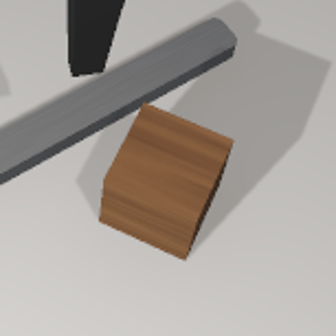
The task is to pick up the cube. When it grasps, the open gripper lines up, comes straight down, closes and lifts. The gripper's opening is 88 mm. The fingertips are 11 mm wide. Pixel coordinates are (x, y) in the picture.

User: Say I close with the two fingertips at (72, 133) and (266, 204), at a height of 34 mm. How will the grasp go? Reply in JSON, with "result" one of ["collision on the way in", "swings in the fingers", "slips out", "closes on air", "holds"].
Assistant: {"result": "holds"}
